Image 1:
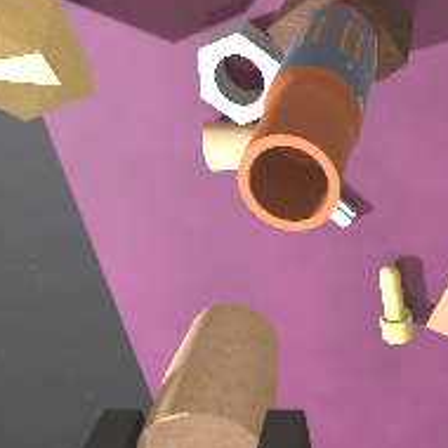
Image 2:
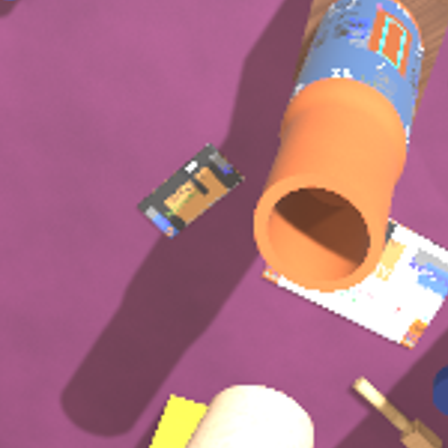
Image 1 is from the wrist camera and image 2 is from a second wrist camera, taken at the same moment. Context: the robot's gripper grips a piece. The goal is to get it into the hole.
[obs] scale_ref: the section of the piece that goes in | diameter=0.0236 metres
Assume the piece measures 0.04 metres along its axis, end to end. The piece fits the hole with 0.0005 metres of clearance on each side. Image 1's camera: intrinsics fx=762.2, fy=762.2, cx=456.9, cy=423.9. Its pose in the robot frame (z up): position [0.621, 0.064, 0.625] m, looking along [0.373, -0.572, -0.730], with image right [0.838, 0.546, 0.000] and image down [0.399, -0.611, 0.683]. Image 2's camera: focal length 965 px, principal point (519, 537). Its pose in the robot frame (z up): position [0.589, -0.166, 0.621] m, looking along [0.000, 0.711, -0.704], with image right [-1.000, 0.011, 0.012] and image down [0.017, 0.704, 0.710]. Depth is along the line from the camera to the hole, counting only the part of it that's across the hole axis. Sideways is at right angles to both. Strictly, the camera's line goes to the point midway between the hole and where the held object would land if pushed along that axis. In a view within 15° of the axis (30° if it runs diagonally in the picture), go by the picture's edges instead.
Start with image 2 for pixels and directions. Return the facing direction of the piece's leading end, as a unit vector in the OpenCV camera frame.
[0.04, -0.73, 0.68]
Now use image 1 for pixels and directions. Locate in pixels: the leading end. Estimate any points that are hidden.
(234, 338)
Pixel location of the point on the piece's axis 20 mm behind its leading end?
(220, 394)
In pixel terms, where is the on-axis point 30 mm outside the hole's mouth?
(271, 234)
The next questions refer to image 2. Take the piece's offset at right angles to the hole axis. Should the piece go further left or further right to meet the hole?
right
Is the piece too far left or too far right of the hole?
left
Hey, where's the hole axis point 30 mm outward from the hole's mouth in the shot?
(300, 303)
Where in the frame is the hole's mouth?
(319, 235)
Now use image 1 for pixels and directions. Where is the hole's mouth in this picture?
(289, 184)
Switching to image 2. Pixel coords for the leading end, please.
(260, 427)
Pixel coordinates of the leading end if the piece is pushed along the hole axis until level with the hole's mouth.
(316, 228)
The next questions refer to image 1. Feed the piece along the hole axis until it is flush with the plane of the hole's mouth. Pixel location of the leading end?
(287, 190)
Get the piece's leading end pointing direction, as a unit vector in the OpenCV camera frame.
[-0.06, -0.68, 0.73]
